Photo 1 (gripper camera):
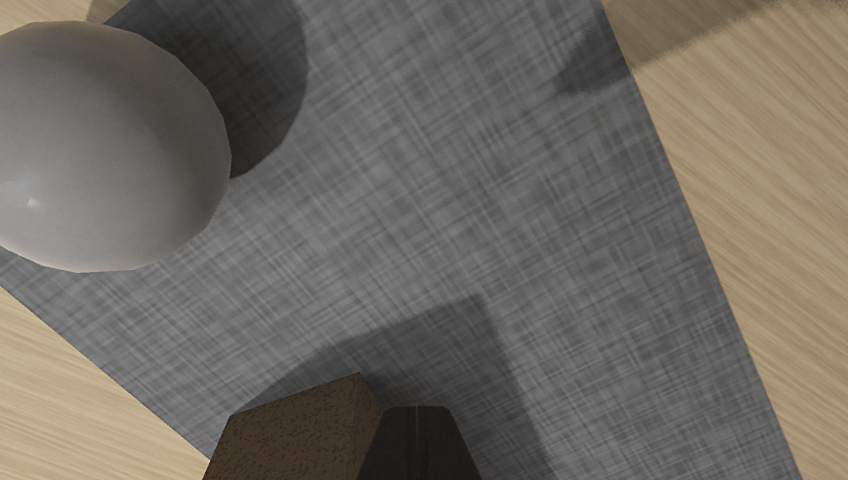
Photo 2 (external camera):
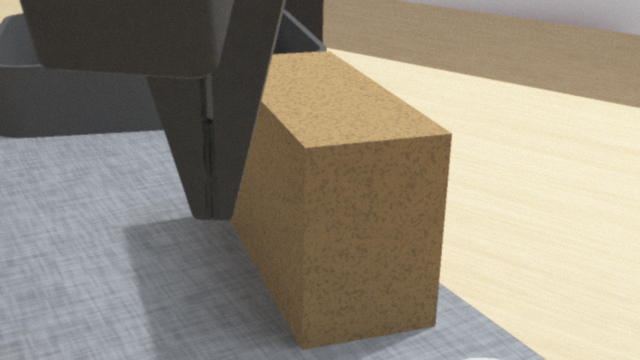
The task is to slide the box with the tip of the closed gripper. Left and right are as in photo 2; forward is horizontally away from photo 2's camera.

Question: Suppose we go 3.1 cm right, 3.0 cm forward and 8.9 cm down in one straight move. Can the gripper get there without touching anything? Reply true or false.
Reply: true
